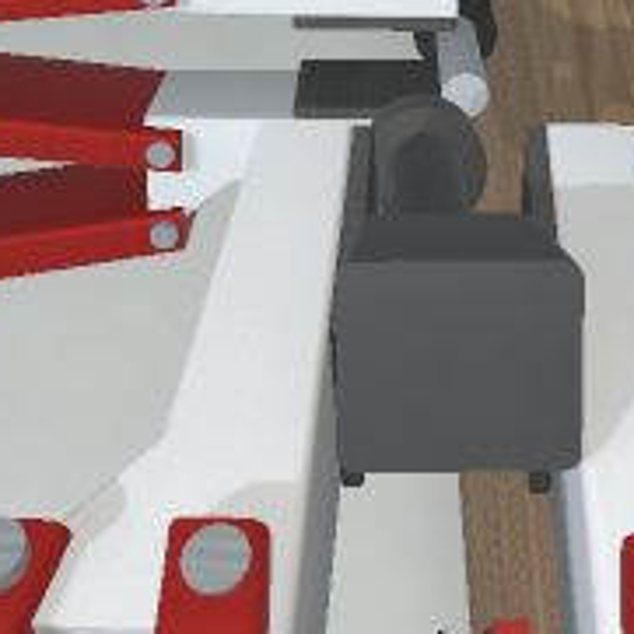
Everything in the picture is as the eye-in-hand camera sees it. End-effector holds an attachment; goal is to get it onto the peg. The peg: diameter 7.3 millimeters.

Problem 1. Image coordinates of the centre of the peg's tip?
(465, 95)
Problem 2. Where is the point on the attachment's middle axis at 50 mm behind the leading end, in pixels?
(442, 269)
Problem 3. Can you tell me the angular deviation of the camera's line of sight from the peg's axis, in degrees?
22°
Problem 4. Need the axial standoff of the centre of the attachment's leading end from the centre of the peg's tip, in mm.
19.1 mm
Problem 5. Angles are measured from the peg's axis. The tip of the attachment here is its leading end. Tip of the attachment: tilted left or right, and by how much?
Left by 2°
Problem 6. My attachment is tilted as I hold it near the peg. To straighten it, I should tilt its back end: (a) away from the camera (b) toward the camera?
a
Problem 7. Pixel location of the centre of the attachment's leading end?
(421, 150)
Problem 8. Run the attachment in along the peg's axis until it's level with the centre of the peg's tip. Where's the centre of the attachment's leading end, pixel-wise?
(419, 98)
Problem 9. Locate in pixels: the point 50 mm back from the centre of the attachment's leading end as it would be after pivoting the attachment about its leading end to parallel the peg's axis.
(433, 380)
